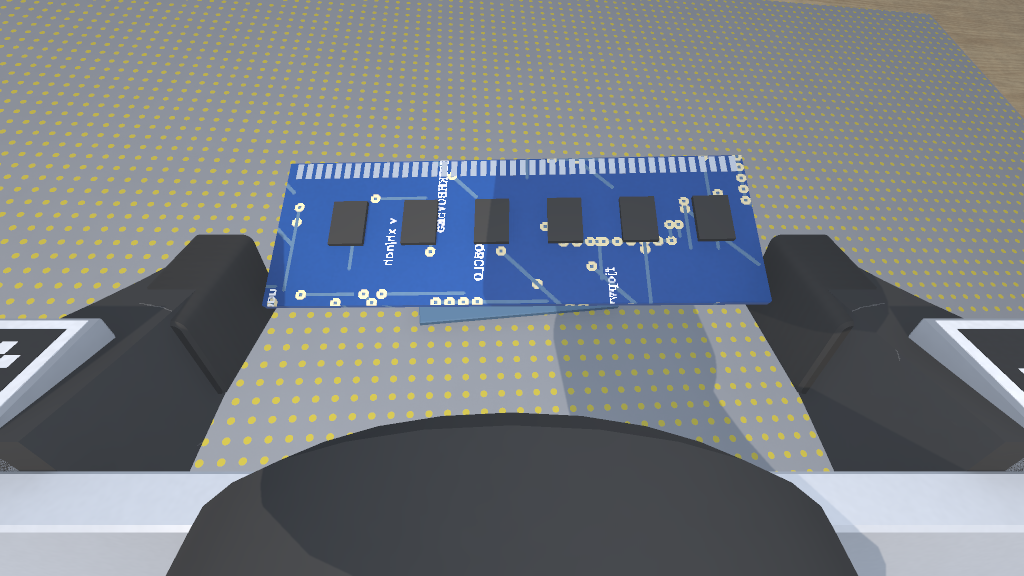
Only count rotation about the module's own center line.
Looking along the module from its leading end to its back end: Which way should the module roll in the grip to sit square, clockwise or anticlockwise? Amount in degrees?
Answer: anticlockwise, 2.1°
